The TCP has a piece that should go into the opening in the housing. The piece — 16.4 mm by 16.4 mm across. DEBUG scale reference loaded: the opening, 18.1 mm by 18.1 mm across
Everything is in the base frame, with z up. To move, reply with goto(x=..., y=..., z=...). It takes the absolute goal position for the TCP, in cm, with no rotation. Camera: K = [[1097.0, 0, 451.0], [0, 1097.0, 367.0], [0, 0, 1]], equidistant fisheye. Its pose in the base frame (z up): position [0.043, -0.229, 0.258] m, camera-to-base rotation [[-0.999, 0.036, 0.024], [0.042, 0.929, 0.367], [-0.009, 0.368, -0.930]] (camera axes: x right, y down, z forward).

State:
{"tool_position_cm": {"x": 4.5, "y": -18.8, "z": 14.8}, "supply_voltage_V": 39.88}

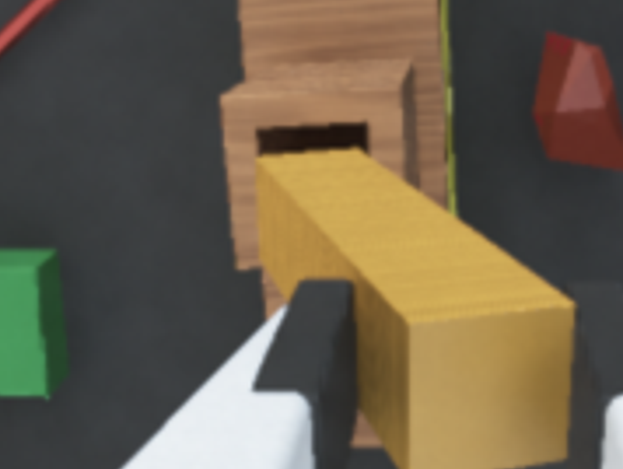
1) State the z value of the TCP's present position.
14.8 cm

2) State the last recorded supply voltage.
39.88 V

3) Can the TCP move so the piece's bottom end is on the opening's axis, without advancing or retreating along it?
goto(x=4.4, y=-19.1, z=14.8)
